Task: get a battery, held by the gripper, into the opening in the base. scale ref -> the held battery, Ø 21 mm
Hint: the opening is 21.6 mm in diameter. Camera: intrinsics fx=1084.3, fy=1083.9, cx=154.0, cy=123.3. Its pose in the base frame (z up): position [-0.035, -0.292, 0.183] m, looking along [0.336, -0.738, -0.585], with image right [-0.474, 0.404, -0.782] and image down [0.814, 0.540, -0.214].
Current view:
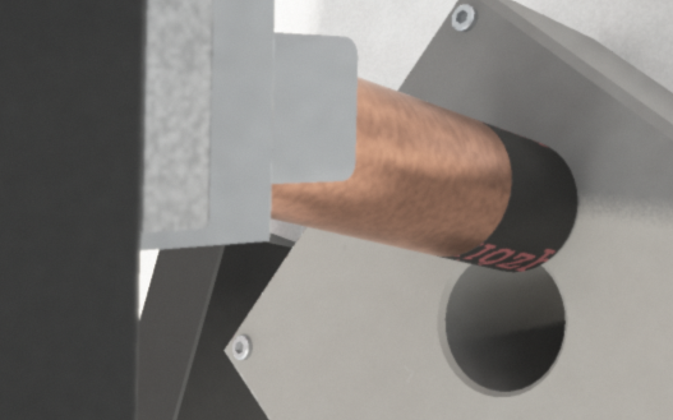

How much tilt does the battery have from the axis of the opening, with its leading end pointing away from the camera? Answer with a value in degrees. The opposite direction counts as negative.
1
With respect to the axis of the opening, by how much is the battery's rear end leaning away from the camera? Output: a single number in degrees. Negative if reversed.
-1
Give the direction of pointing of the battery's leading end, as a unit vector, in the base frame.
[0.01, -0.02, -1.00]
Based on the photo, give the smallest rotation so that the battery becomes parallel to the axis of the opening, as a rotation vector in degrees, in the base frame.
[1, 1, 0]
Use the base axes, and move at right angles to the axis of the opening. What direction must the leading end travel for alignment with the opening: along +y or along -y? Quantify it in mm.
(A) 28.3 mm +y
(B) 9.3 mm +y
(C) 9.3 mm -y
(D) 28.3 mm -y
B
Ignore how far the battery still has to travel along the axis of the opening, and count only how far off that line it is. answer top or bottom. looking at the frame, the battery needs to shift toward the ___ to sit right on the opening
bottom
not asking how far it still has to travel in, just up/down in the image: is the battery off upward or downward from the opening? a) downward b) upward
b
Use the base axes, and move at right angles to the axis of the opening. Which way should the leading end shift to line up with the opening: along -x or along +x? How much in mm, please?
15.5 mm +x
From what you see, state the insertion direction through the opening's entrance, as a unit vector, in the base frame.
[0.00, 0.00, -1.00]
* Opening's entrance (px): x=498, y=320
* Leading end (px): x=516, y=205
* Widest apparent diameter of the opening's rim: 140 px
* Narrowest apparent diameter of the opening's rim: 119 px
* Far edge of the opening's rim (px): x=443, y=304
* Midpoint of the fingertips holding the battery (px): x=267, y=107
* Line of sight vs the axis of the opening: 35°
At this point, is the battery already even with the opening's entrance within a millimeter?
Yes
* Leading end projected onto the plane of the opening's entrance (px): x=518, y=206
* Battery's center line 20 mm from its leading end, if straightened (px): x=436, y=182
